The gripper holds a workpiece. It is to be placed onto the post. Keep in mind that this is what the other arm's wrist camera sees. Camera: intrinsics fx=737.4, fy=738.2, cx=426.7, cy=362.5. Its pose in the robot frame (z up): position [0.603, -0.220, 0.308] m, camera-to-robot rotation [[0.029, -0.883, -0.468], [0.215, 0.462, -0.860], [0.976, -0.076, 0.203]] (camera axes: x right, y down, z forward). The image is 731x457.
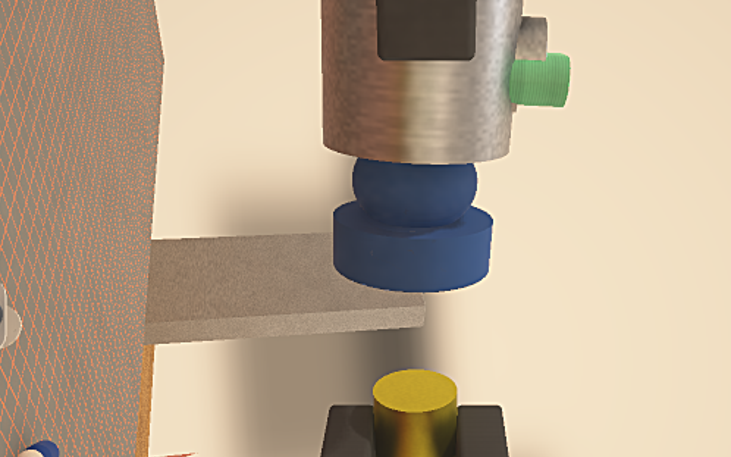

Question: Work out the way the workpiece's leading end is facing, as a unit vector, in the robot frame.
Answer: [-1.00, 0.03, -0.03]

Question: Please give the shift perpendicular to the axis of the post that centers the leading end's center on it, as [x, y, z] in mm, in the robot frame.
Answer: [0.0, -2.6, 1.0]

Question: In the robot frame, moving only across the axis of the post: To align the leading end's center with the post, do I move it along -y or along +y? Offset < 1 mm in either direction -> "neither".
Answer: -y

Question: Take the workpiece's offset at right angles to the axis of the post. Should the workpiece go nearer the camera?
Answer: No

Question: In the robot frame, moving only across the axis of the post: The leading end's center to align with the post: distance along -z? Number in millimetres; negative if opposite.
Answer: -1

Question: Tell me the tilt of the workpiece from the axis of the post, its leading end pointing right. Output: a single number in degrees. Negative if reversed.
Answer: -3

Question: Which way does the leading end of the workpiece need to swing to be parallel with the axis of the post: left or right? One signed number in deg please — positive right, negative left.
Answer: 3
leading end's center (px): (411, 265)
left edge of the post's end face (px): (373, 390)
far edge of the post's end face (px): (414, 369)
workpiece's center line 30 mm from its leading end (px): (418, 101)
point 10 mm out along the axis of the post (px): (414, 348)
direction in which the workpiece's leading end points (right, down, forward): [-0.05, 0.90, 0.44]
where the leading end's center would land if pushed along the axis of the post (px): (412, 396)
